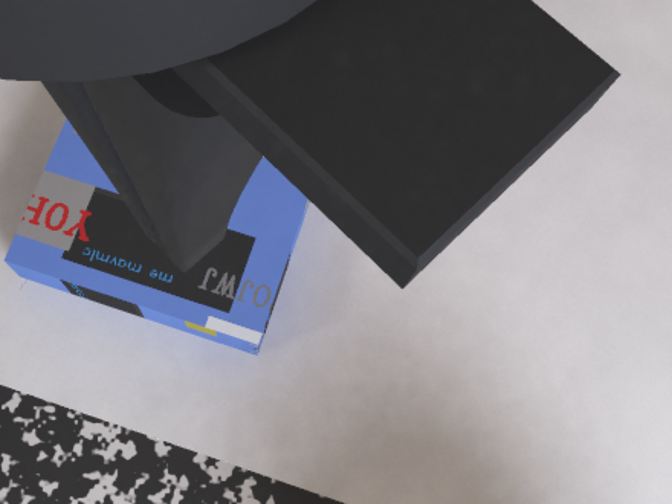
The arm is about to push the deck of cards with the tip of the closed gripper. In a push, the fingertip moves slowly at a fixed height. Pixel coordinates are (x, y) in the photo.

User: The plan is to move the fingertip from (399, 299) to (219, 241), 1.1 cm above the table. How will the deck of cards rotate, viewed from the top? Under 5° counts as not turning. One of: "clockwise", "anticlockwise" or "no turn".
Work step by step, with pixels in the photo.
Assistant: In the photo, it goes mostly left.
The center of mass is at (165, 226).
The push's line passes through the center of mass.
Pushing left, through the center of mass, slides it with almost no turn.
Answer: no turn
